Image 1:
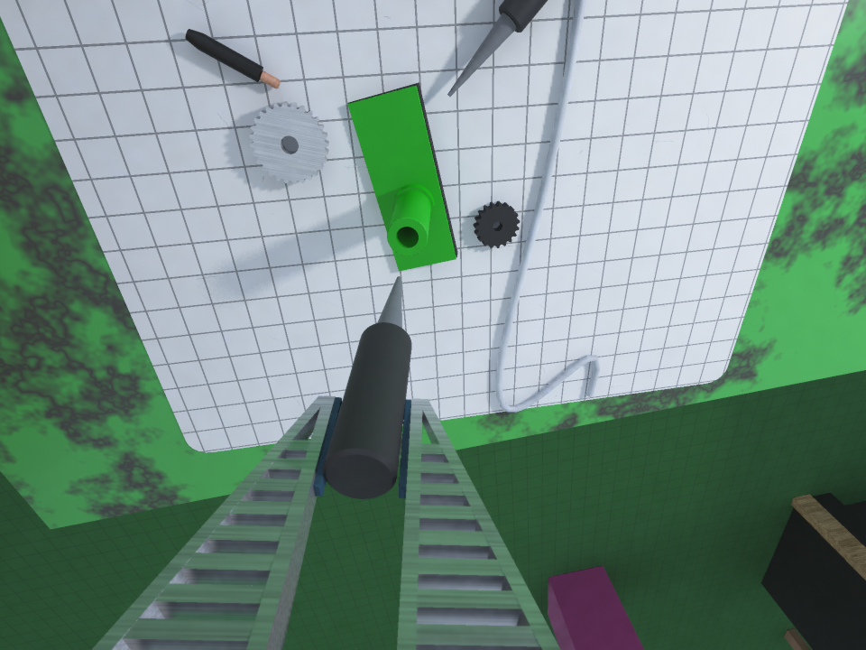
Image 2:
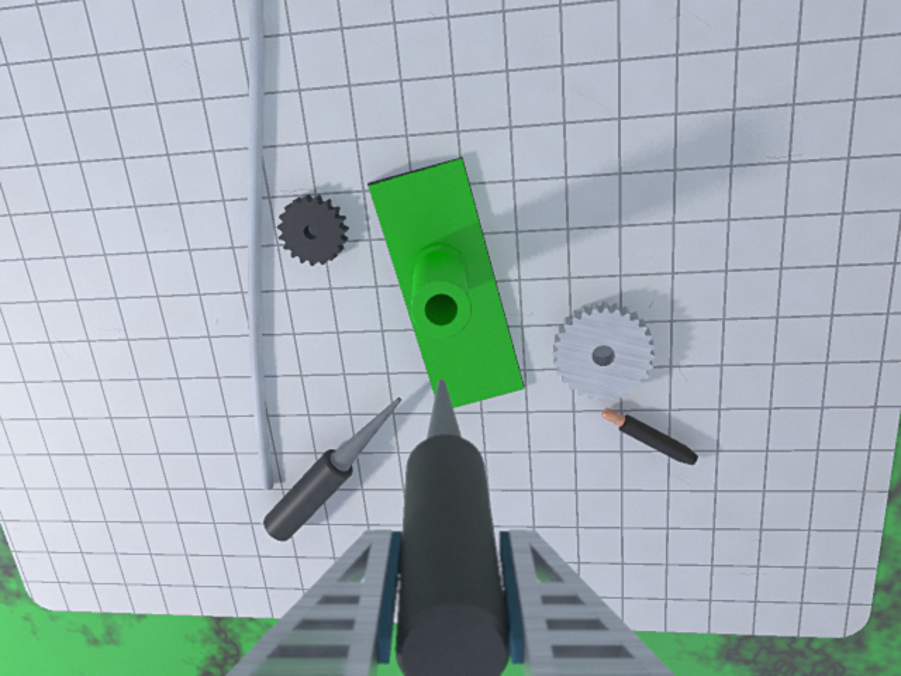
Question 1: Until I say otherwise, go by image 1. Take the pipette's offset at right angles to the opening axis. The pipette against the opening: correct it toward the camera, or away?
away
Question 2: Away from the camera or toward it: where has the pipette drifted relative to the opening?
Toward it
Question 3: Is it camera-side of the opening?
Yes.
